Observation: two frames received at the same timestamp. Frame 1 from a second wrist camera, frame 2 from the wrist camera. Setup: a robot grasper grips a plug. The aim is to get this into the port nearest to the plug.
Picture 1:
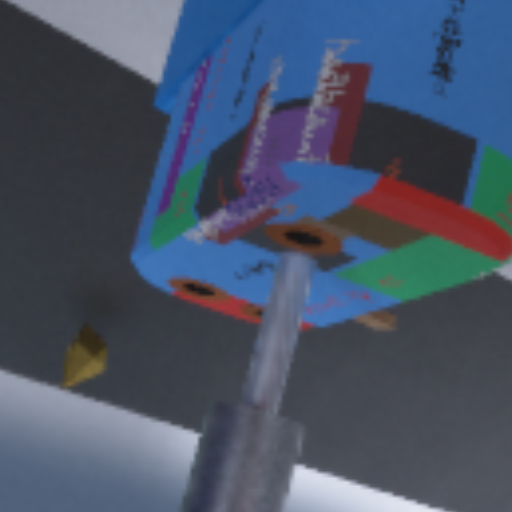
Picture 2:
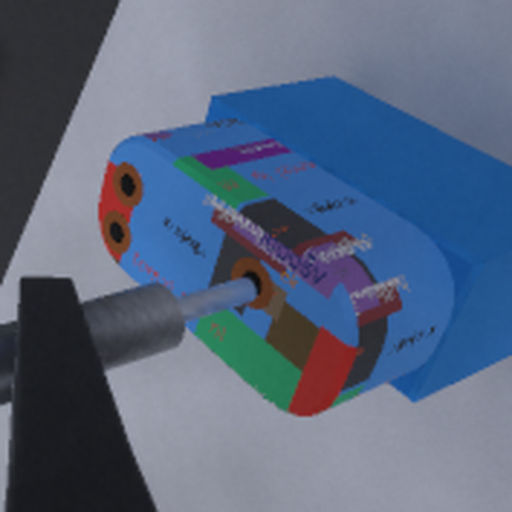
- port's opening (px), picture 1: [303, 238]
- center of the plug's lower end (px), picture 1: [299, 254]
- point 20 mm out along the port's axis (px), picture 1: [257, 414]
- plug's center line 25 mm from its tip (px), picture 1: [239, 481]
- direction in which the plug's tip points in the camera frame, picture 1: [0.26, -0.95, 0.14]
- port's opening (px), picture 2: [251, 283]
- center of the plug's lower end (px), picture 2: [249, 288]
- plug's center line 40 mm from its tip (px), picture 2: [37, 353]
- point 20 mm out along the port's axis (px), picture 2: [159, 313]
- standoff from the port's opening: 2.4 mm
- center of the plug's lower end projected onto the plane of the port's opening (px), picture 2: [259, 285]
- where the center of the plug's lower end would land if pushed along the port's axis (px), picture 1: [304, 233]
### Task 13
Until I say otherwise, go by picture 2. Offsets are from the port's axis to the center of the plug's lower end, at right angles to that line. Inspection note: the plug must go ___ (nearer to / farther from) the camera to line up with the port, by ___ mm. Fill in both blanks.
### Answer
Farther from, 1.5 mm
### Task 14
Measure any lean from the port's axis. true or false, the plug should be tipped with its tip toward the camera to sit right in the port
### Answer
false
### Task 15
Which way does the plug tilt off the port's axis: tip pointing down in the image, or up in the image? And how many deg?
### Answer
down, 1 degree
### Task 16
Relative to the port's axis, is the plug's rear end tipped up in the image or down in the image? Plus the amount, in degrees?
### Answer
up, 1 degree
